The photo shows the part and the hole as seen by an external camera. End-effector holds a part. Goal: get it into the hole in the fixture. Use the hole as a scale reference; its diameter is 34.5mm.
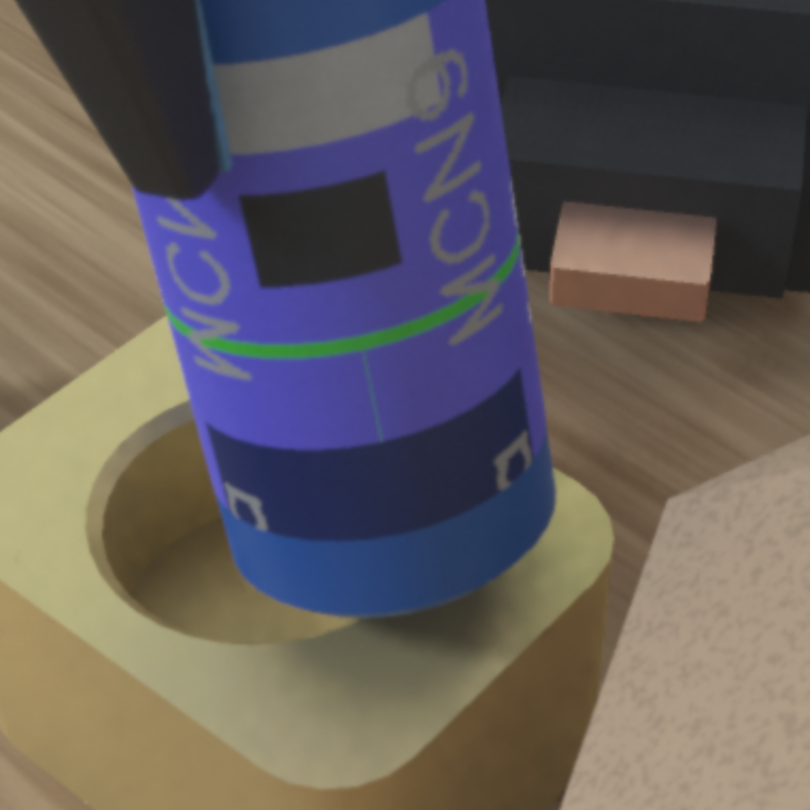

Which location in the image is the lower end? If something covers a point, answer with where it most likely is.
(396, 528)
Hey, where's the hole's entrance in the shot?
(265, 506)
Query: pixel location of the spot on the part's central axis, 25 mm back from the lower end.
(351, 312)
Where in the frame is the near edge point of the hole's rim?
(269, 632)
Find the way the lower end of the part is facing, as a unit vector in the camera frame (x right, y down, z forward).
[0.14, 0.81, 0.57]
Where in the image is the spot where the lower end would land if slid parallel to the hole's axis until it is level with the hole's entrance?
(396, 558)
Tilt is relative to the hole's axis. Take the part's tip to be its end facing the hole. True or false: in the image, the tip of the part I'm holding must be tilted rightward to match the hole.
False
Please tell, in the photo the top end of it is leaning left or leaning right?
left
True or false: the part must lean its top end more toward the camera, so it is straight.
True
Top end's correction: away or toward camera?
toward
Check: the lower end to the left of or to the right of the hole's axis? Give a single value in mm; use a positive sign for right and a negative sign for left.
13.3
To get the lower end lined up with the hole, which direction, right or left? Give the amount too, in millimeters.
13.3 mm left
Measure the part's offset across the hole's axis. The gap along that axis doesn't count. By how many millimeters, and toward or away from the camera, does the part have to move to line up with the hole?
8.6 mm away from the camera.
